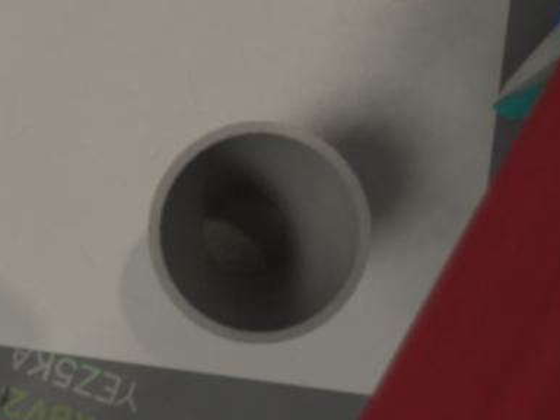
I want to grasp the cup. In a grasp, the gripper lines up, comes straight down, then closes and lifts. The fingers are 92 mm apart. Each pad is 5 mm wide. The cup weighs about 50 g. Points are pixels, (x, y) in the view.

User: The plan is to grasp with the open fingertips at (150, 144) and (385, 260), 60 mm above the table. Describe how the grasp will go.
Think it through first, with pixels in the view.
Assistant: Way in: clear.
The fingers overlap it by 22 mm from their tips.
Width at the pads: 63 mm
Once gripped, the pads press on it about 5° from head-on.
Weight: about 50 g
Center of mass: (249, 231), 12 mm horizontally from the middle of where it's gripped
The pads can hold that.
Answer: It's held firmly, and lifts cleanly.
